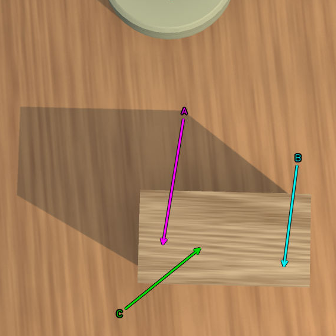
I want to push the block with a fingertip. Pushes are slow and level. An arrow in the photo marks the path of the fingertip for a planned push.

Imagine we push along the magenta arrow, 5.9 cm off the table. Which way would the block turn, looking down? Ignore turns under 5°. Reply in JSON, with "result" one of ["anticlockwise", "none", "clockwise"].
{"result": "anticlockwise"}
